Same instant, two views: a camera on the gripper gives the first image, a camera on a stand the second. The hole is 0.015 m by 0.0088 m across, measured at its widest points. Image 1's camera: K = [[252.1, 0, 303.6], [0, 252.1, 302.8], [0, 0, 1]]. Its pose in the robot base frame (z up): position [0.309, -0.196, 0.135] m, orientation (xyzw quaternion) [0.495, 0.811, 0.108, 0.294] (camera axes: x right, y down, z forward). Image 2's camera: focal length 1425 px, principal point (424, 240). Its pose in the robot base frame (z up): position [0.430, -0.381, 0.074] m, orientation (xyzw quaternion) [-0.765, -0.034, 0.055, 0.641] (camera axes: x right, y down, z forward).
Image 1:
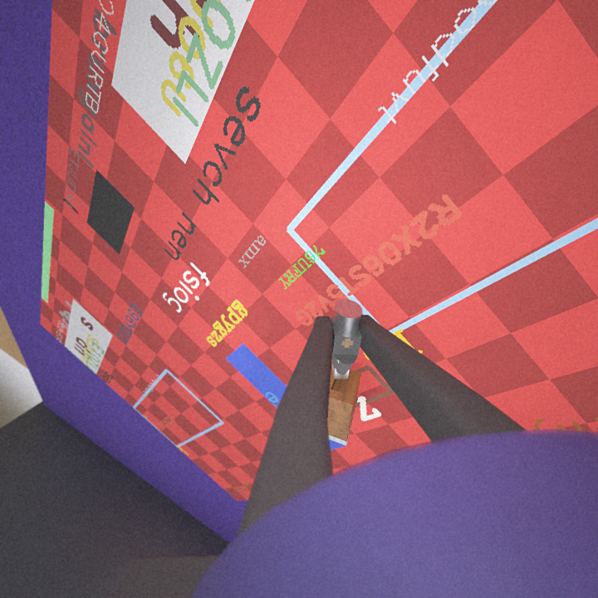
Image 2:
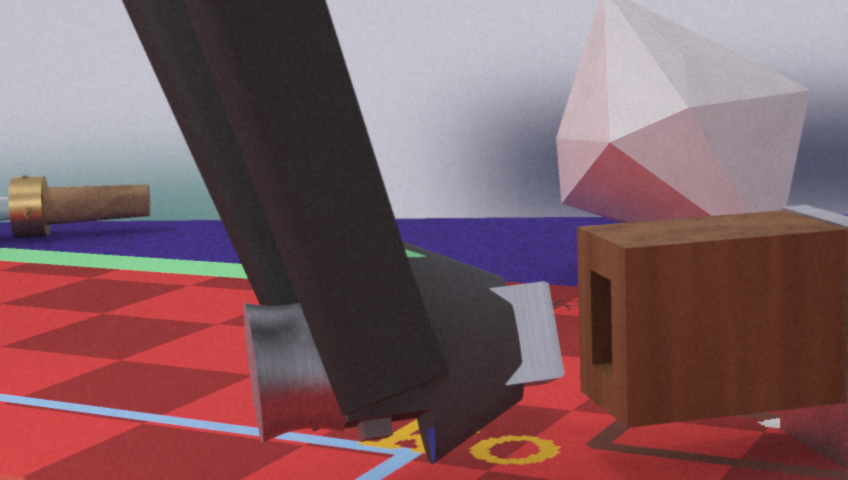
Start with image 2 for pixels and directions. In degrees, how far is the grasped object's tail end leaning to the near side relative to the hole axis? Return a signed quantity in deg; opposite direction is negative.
-1

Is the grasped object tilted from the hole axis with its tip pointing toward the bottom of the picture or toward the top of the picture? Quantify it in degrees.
2° up

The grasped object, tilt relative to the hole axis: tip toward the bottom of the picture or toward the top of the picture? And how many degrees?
2° up

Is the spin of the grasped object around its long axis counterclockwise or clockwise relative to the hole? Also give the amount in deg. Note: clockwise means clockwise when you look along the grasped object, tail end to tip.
22° counterclockwise

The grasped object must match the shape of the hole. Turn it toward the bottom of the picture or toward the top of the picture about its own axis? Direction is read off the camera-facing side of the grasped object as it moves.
down

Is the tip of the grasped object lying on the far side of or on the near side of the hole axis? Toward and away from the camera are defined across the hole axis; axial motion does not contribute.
near side

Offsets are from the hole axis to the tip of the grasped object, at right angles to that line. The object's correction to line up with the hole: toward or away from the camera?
Away
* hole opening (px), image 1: (340, 382)
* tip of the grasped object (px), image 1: (339, 371)
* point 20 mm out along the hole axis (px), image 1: (344, 358)
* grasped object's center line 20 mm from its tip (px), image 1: (343, 344)
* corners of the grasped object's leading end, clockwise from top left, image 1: (331, 363), (343, 363), (347, 379), (334, 379)
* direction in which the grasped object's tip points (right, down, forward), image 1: [-0.04, 0.88, 0.48]
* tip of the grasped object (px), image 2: (549, 332)
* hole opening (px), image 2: (601, 323)
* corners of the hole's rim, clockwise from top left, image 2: (590, 269), (610, 280), (612, 379), (592, 364)
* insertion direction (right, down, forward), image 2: [0.97, -0.08, 0.22]
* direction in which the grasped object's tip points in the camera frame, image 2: [0.97, -0.12, 0.20]
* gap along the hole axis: 9 mm
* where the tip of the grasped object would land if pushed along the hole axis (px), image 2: (606, 327)
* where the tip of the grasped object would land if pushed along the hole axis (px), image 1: (337, 381)
